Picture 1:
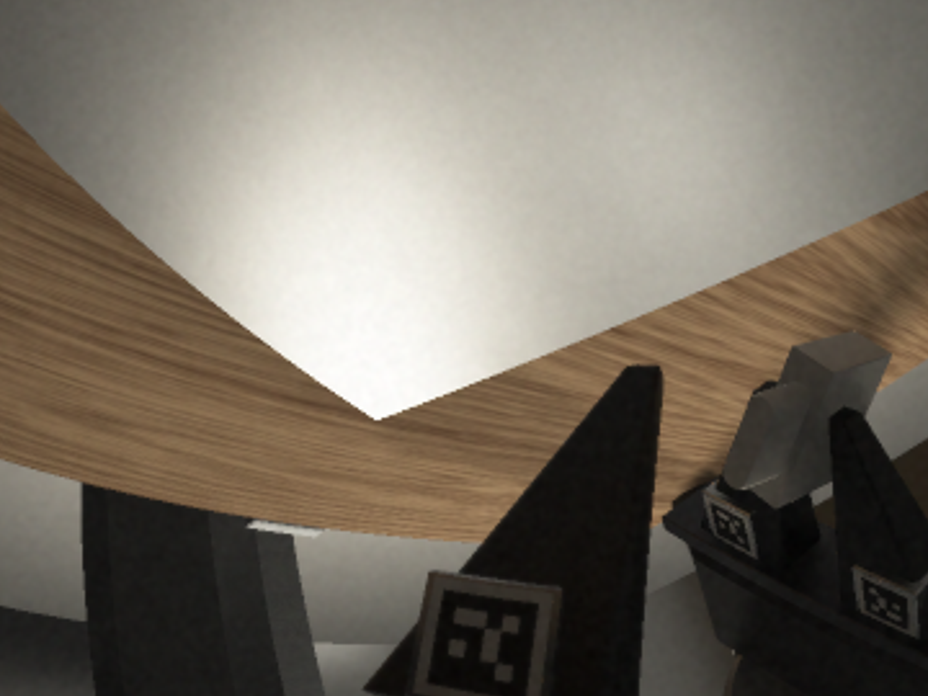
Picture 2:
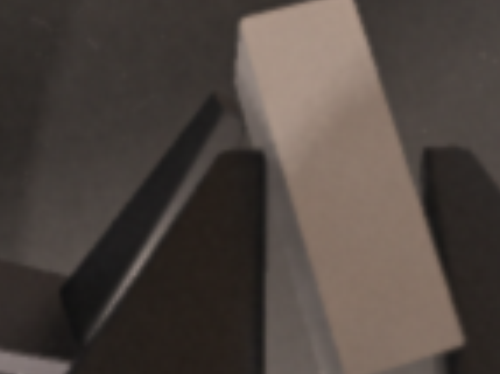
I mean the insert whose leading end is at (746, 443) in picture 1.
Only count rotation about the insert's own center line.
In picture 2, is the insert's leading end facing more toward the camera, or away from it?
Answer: away
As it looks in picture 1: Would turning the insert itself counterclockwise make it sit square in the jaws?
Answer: yes
